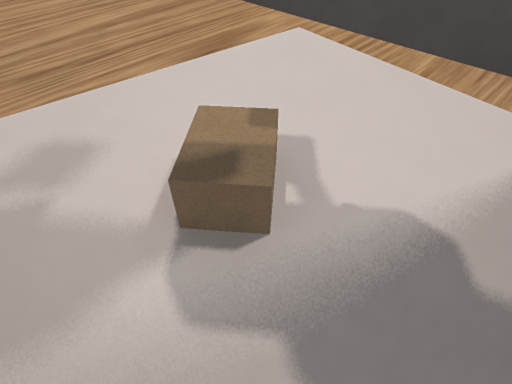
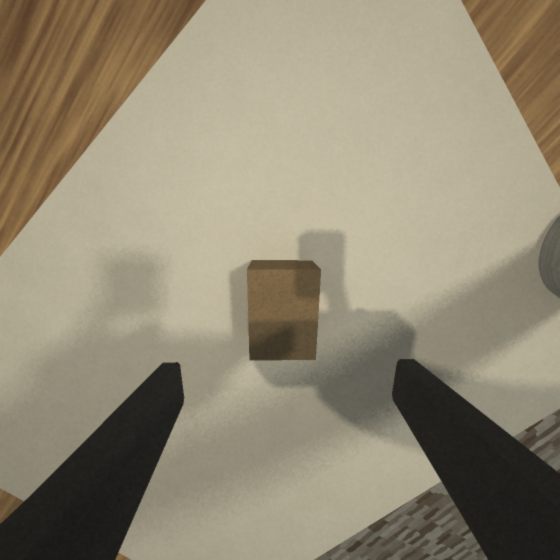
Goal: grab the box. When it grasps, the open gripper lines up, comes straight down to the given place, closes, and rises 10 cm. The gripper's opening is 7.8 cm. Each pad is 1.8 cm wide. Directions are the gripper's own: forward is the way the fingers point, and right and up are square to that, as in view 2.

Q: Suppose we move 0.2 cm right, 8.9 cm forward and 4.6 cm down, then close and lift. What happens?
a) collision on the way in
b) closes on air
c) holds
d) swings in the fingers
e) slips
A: c

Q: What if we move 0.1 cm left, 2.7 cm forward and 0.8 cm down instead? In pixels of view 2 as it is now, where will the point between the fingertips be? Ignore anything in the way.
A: (282, 356)

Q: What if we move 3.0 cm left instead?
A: (207, 380)

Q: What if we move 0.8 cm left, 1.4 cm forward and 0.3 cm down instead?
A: (268, 363)

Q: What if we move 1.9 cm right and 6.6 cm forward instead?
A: (311, 310)
